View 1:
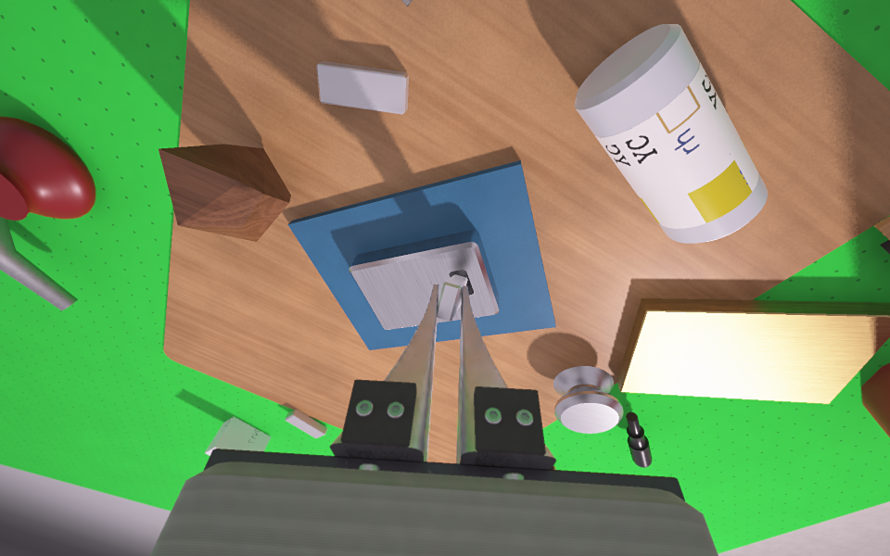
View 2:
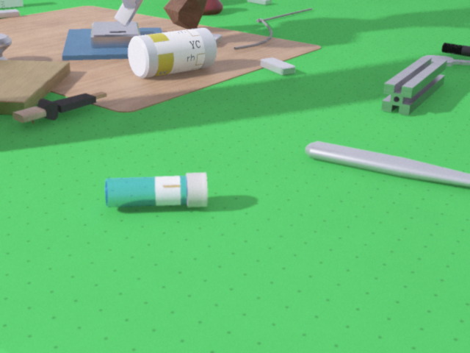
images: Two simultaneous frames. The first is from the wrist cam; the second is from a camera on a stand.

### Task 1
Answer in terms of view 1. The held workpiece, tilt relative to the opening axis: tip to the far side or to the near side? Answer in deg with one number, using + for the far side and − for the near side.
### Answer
+33
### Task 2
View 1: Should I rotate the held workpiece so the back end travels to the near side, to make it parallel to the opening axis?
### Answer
No
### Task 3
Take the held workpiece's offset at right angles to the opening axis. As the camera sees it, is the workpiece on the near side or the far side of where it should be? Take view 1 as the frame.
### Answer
the near side
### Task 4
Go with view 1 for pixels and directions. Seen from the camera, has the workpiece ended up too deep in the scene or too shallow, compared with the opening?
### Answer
Too shallow
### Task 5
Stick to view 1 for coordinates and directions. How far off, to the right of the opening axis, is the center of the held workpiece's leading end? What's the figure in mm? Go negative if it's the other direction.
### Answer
-2
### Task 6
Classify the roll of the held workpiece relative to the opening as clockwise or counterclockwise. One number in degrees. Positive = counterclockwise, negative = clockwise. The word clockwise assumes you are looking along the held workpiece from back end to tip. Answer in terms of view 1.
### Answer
-29
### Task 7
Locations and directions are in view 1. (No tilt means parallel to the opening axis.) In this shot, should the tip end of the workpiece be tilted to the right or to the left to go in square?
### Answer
It should be tilted to the left.
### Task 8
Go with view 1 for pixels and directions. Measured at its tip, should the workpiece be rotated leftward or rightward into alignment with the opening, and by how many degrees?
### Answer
Leftward, 4°
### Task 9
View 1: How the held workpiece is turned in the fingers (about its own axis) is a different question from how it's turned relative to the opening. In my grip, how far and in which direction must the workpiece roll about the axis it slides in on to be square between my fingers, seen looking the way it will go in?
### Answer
13° counterclockwise
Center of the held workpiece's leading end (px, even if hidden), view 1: (457, 290)
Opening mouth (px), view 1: (461, 283)
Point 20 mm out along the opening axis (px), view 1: (457, 311)
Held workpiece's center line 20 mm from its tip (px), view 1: (452, 296)
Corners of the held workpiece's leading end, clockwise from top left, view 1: (455, 276), (465, 279), (458, 304), (448, 301)
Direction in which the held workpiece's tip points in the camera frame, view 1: [0.14, -0.09, 0.99]
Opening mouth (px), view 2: (117, 32)
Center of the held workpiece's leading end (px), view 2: (120, 22)
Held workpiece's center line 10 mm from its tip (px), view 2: (126, 13)
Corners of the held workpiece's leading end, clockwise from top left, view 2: (114, 18), (117, 18), (126, 26), (124, 26)
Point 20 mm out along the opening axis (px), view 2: (116, 10)
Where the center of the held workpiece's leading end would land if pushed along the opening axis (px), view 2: (121, 31)
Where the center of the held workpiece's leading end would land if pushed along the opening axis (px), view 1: (459, 278)
